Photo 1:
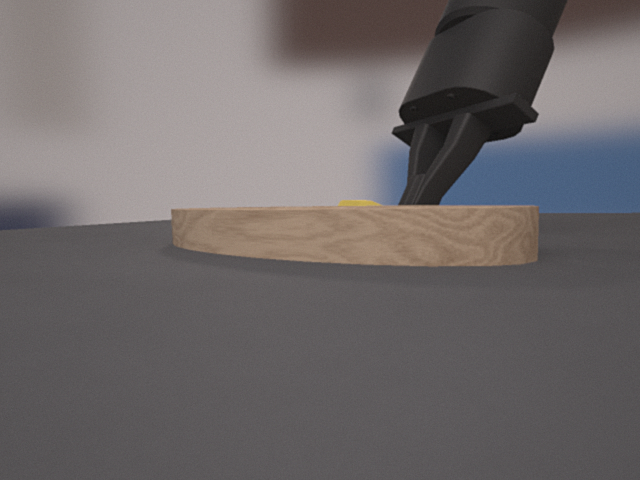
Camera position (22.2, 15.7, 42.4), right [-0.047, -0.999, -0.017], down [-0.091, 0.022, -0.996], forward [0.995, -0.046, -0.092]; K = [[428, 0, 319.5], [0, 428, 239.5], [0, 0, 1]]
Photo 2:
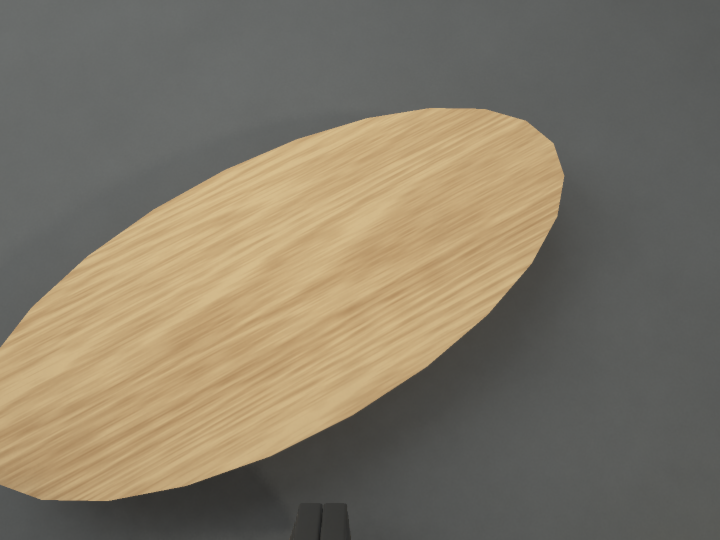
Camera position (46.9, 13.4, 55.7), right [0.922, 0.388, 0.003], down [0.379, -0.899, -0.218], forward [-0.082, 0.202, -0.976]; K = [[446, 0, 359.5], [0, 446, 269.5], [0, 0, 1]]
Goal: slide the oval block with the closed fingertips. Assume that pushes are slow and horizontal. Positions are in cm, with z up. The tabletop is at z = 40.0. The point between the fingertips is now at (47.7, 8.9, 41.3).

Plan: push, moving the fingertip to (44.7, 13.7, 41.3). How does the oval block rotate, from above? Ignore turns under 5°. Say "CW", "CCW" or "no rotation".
no rotation
